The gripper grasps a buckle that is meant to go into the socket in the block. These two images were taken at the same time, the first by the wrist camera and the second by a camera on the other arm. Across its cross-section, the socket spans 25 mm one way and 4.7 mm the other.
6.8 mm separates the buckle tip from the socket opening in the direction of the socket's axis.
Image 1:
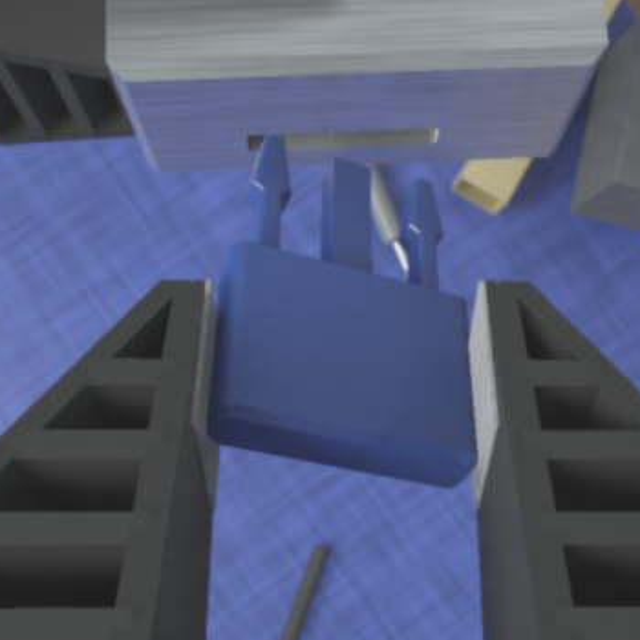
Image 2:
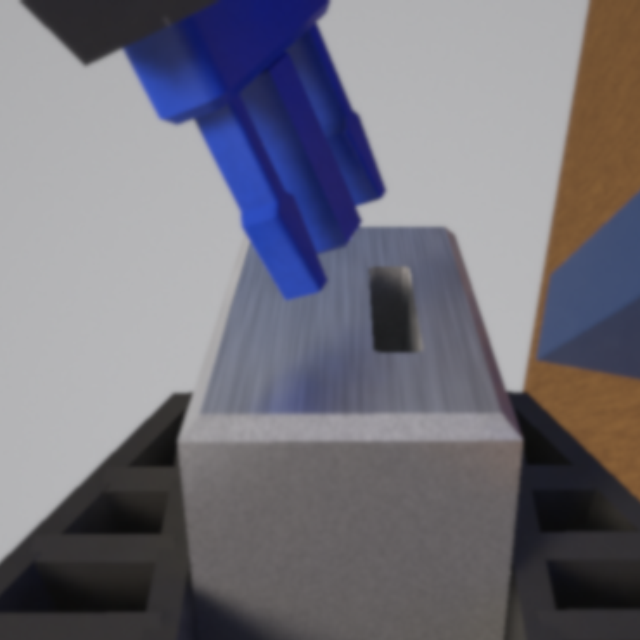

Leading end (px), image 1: (346, 170)
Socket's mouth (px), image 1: (342, 139)
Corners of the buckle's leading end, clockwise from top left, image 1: (266, 133), (433, 182), (420, 204), (256, 158)
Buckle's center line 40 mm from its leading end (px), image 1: (346, 443)
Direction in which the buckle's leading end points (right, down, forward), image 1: [-0.01, -0.83, 0.56]
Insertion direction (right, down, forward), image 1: [-0.06, -0.98, 0.19]
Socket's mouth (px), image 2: (393, 304)
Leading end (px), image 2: (339, 241)
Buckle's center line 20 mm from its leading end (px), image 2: (250, 45)
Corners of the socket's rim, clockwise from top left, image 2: (368, 266), (409, 266), (423, 352), (373, 352)
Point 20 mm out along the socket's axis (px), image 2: (397, 103)
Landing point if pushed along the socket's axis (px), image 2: (339, 304)
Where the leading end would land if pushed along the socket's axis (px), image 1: (343, 120)
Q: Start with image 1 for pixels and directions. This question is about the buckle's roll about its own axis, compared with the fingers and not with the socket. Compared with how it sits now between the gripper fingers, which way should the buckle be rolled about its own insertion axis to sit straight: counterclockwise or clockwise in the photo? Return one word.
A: counterclockwise
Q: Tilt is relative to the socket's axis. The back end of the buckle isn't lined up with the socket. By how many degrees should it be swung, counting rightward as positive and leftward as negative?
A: +2°
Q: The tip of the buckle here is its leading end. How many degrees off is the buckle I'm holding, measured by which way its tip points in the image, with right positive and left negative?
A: 2°
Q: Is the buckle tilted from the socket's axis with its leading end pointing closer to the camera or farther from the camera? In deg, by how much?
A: Farther, 23°
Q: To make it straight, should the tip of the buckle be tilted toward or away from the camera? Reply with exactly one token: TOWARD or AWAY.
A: TOWARD
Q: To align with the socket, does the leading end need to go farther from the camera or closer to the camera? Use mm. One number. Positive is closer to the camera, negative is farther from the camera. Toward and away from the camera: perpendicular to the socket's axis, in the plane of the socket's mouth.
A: -5.6
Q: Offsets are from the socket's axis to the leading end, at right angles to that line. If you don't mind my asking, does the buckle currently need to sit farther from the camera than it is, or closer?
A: farther
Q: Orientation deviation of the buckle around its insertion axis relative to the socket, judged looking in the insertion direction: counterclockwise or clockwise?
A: clockwise
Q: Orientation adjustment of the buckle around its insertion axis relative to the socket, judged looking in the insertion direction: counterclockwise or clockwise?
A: counterclockwise
